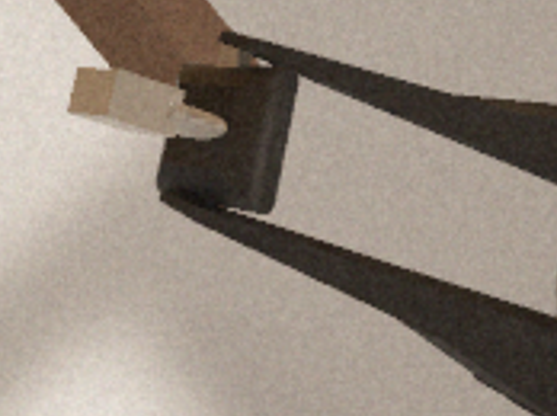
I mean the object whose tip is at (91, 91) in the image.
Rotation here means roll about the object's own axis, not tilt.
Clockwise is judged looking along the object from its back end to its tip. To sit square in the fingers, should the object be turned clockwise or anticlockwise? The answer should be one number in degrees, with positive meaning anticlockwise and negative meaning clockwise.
11

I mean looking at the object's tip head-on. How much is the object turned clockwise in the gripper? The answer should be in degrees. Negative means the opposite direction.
-11

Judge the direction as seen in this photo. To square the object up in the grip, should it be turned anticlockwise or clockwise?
clockwise

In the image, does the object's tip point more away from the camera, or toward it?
toward
